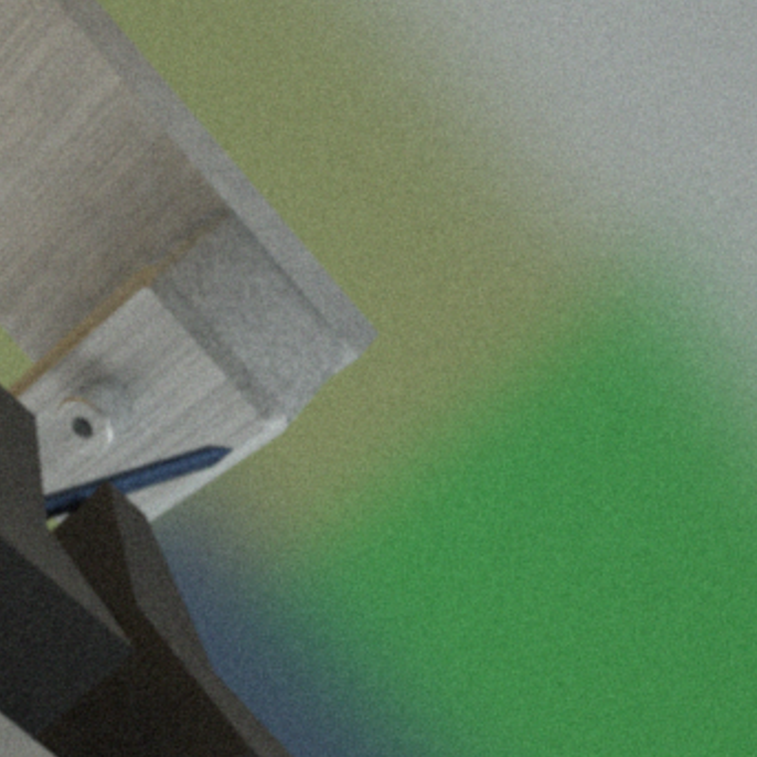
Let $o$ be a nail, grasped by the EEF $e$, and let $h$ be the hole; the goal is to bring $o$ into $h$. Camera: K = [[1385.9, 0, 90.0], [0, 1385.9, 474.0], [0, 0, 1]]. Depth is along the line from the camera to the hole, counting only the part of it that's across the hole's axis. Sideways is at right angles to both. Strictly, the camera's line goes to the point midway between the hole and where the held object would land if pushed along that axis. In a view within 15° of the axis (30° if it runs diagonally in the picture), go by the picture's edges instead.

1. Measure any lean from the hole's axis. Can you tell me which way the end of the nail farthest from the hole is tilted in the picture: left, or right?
Left
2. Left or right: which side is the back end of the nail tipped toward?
Left
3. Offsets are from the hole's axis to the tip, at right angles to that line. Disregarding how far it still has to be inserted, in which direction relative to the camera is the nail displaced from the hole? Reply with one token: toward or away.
toward
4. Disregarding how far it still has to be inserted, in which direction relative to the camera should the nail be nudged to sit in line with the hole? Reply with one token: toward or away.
away
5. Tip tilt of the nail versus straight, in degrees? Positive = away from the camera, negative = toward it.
+2°
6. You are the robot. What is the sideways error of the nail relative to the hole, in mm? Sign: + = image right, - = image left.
+14.2 mm
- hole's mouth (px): [82, 427]
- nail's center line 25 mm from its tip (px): [61, 502]
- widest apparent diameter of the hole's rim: 26 px
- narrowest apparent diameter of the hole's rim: 18 px
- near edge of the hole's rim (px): [88, 420]
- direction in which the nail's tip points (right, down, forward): [0.72, -0.22, 0.66]
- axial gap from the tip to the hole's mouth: 11.2 mm
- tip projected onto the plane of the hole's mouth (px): [277, 398]
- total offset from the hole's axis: 29.1 mm
